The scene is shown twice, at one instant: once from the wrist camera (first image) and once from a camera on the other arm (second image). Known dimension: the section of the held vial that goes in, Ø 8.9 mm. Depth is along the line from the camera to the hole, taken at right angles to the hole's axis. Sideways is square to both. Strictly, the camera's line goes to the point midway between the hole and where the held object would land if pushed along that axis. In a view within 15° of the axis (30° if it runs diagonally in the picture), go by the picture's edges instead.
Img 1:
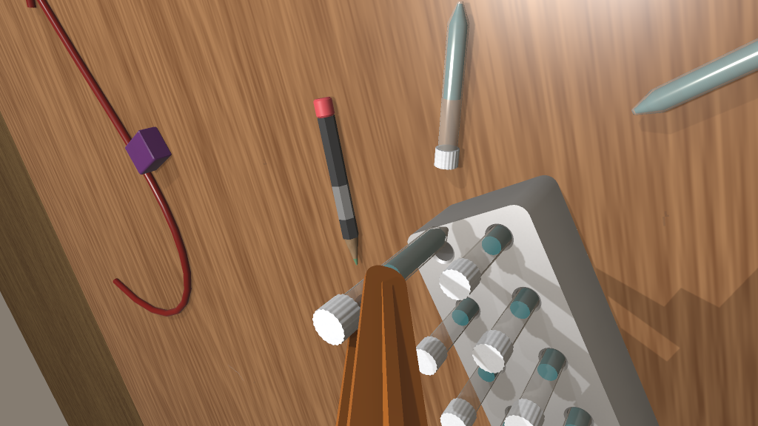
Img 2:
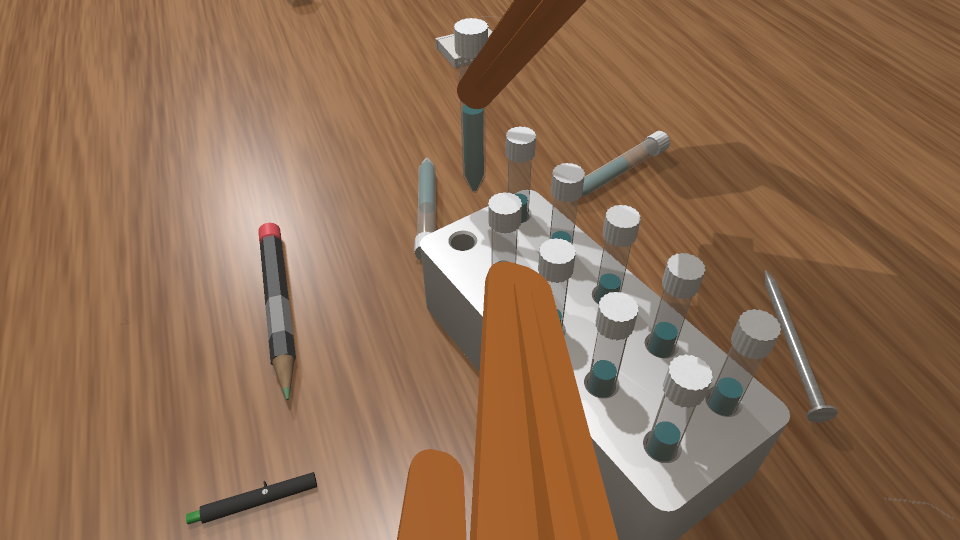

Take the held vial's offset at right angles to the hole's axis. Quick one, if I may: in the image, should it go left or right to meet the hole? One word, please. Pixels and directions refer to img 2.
left
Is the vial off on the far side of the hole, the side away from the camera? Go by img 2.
Yes
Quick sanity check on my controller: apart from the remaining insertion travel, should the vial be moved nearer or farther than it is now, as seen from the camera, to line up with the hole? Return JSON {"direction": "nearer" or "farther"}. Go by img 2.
{"direction": "nearer"}
